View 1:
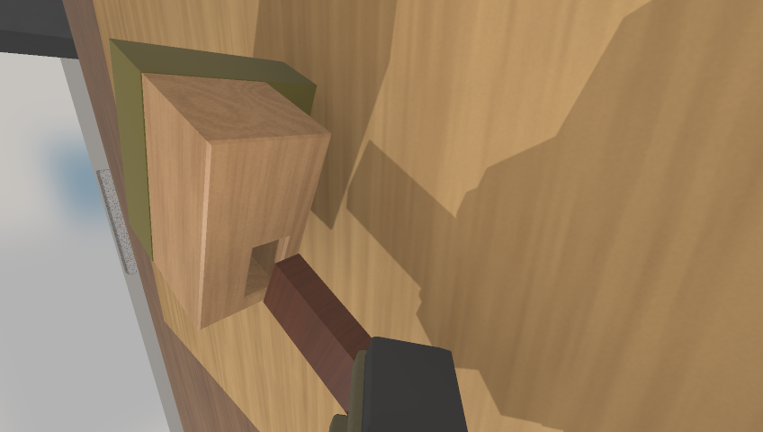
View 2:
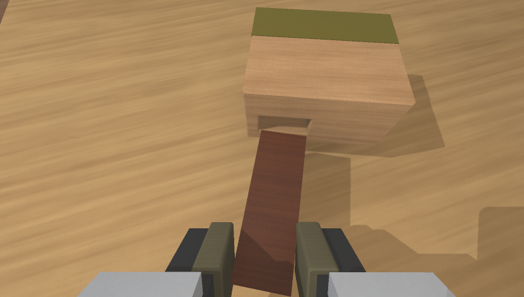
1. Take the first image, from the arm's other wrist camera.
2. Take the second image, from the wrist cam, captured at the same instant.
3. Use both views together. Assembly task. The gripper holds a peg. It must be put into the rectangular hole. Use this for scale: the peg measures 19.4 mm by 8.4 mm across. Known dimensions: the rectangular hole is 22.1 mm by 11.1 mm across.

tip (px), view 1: (280, 278)
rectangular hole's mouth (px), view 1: (266, 268)
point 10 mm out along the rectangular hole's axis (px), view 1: (284, 290)
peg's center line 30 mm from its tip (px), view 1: (341, 354)
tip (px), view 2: (283, 137)
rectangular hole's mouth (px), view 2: (283, 125)
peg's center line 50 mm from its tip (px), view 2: (264, 263)
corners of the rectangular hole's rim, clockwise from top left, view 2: (259, 116), (311, 120), (306, 134), (259, 130)
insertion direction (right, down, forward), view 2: [0.09, -0.88, 0.47]
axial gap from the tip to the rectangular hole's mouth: 0.005 m
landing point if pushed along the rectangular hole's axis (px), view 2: (283, 127)
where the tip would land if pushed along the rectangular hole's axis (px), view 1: (271, 266)
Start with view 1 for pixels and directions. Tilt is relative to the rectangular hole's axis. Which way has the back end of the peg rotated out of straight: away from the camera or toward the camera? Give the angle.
Away from the camera, 5°
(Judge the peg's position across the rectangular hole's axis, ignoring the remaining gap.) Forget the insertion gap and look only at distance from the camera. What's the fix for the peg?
Move it toward the camera.
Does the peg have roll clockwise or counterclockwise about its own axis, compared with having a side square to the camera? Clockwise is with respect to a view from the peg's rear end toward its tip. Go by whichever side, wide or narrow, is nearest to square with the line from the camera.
clockwise
